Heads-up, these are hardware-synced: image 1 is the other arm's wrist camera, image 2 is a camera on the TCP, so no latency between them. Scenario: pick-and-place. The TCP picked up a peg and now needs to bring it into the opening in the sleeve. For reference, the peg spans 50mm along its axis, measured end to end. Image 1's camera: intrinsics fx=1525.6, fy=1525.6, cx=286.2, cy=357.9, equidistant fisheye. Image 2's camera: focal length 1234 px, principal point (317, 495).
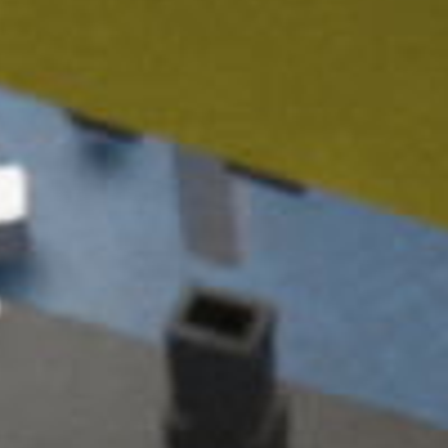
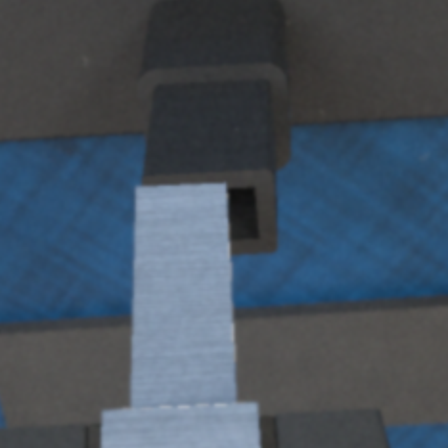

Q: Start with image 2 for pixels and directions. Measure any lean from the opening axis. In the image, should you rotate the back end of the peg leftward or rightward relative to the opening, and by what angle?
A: Leftward, 3°

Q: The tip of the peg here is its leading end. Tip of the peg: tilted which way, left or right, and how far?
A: 3° to the left

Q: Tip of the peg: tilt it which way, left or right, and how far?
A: 3° to the right

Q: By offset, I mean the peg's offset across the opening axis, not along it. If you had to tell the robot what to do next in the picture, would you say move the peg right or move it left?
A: I'd say move it right.

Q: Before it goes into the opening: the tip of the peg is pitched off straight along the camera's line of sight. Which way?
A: Toward the lens

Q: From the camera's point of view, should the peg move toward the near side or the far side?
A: Toward the far side.

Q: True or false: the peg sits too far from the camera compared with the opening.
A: False

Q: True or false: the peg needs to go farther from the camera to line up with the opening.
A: True
